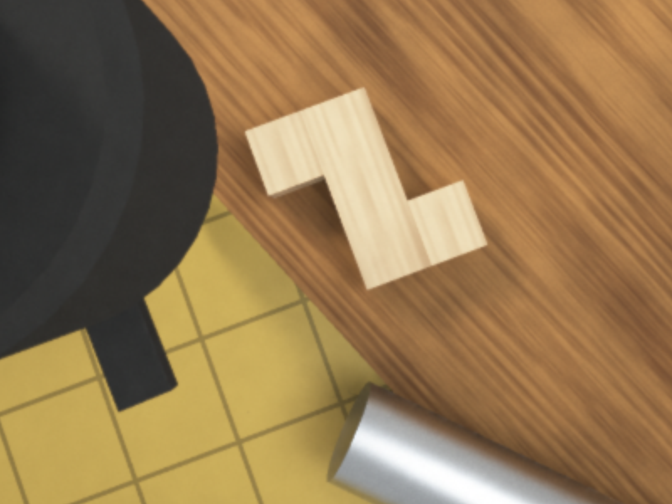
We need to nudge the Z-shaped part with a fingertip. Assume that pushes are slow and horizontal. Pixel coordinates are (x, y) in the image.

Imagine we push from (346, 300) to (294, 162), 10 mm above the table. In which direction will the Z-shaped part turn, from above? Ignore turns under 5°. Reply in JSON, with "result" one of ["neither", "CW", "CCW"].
{"result": "CW"}
